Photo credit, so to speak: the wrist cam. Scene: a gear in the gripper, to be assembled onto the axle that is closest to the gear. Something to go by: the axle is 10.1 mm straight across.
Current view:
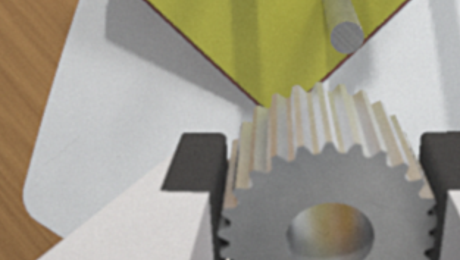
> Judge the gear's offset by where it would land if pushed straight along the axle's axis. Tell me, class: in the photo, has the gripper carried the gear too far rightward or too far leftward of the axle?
It has carried it too far leftward.
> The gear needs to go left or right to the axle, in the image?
Right
